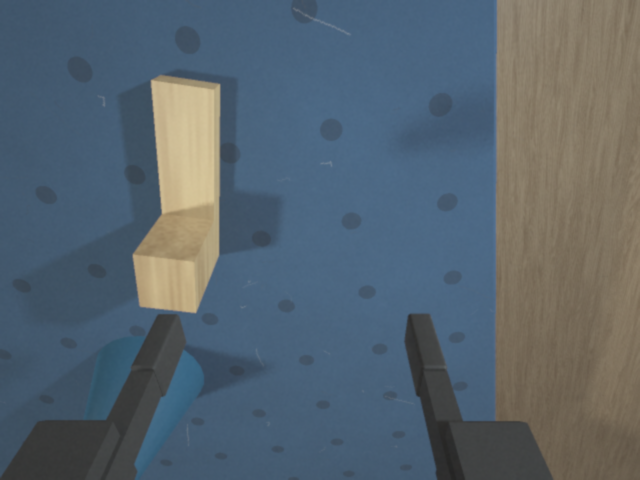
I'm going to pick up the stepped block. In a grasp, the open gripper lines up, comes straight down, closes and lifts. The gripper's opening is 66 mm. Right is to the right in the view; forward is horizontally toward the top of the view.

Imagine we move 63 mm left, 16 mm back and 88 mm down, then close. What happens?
It's held firmly, and lifts cleanly.
